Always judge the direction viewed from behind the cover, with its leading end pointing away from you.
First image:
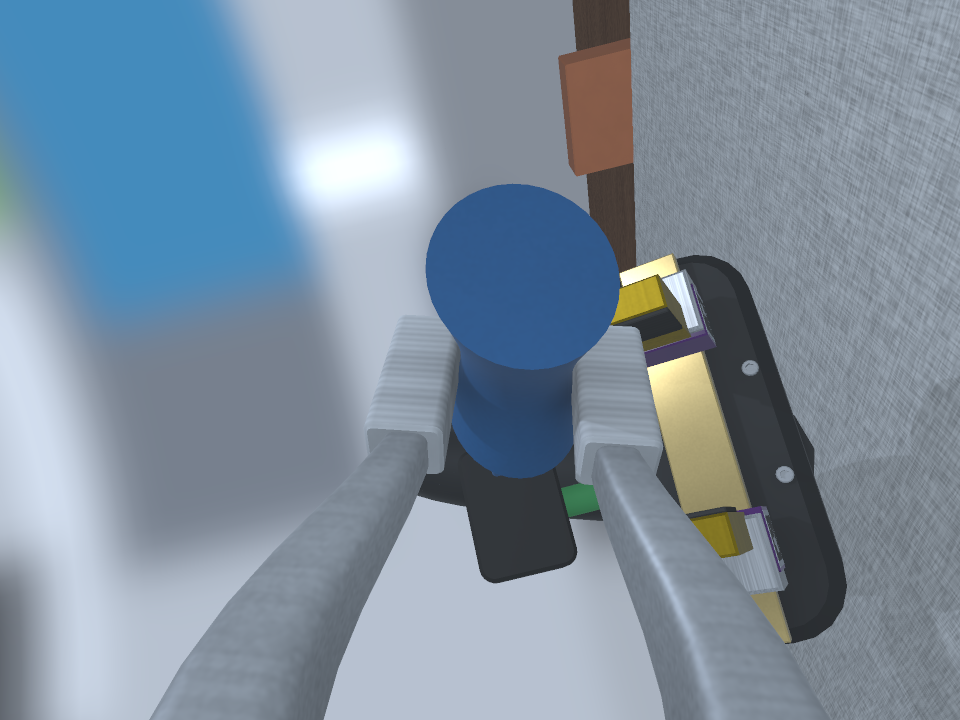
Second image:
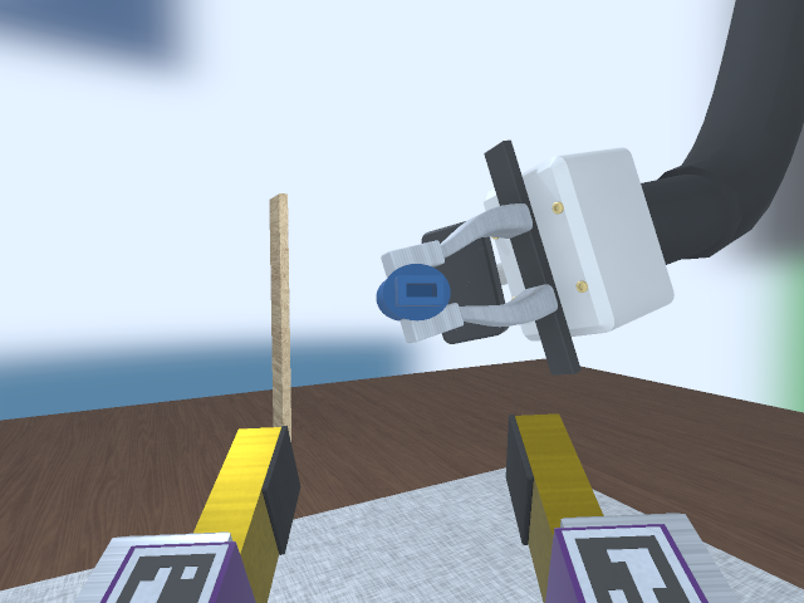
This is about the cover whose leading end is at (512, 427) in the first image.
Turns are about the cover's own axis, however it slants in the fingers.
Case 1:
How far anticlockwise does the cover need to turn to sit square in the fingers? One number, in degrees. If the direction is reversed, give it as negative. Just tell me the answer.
-16
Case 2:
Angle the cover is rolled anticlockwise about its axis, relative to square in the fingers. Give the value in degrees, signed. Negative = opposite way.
16
